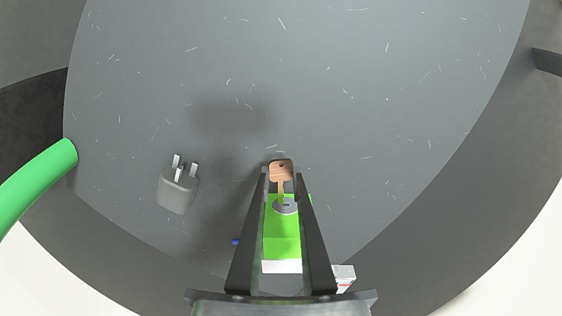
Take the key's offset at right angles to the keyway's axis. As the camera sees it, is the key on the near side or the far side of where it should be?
the near side
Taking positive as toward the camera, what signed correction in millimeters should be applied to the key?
-9.7 mm
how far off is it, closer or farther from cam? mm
closer, 9.7 mm
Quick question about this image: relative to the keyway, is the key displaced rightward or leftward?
It's displaced leftward.
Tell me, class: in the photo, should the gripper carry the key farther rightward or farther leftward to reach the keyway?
It should carry it farther rightward.
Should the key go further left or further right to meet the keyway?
right
